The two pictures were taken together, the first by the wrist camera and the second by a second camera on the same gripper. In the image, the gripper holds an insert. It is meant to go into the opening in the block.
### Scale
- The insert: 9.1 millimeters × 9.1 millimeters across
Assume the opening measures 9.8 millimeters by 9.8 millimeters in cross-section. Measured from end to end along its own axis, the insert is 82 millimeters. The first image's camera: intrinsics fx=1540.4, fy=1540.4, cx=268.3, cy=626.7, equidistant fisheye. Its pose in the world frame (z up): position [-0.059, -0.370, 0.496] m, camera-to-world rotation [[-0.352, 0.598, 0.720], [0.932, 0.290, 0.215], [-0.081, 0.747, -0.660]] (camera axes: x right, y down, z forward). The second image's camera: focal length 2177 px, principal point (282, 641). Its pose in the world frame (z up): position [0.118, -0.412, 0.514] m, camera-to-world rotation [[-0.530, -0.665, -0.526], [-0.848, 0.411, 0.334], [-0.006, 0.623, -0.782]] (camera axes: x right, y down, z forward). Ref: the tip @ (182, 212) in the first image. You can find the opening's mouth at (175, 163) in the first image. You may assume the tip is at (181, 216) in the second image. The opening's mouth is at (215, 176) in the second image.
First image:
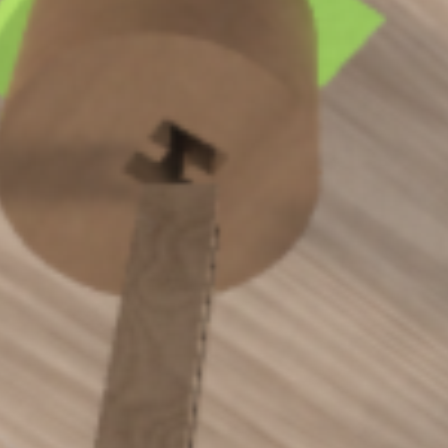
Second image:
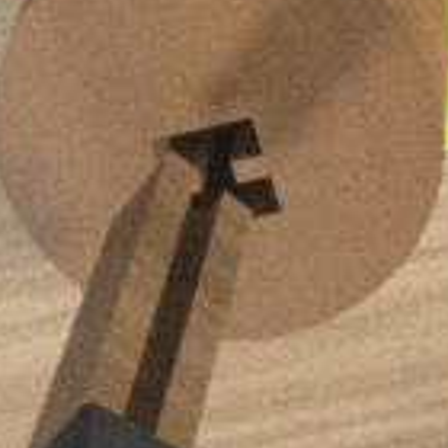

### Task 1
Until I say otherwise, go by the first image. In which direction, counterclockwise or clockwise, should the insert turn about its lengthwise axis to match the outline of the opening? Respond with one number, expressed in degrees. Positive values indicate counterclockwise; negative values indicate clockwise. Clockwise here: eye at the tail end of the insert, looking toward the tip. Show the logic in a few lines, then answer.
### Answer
Across its tip, its midline runs from (144, 211) to (219, 213)
Matched to the opening, that would run from (150, 194) to (212, 230)
So it's rolled about 36° counterclockwise
So: -36

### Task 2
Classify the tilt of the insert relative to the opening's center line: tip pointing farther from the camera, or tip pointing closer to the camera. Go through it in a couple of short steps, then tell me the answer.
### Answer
Tip at (182, 212)
30 mm back along its center line: (155, 386)
If it were straight, that would be at (167, 377)
The difference has a component of 10.6 px farther from the camera
At about 6.85 px/mm, that's 10.6 / 6.85 = 1.5 mm
Its tail end leans asin(1.5 / 30) = 3° that way, so its tip points closer to the camera
So: closer

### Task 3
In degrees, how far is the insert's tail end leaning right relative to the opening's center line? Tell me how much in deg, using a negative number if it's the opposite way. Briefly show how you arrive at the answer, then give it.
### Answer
Tip at (182, 212)
30 mm back along its center line: (155, 386)
If it were straight, that would be at (167, 377)
The difference has a component of 11.0 px left
At about 9.33 px/mm, that's 11.0 / 9.33 = 1.2 mm
Its tail end leans asin(1.2 / 30) = 2° that way, so its tip points right
So: -2

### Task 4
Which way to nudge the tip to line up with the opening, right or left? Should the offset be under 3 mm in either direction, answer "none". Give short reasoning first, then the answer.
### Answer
Tip at (182, 212), opening at (175, 163)
Gap along the axis ≈ 7.9 mm
Pushed straight in, it lands at (185, 175)
Its miss has a component of 11.3 px right
Scale that way ≈ 8.04 px/mm
Offset = 11.3 / 8.04 = 1.4 mm
So: none
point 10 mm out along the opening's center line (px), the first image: (170, 210)
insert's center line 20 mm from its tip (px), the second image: (148, 322)
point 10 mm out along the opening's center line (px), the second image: (203, 230)
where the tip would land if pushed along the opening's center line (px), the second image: (192, 174)

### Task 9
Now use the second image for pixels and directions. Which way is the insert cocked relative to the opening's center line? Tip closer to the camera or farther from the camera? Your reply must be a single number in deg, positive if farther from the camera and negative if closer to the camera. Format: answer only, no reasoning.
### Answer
3
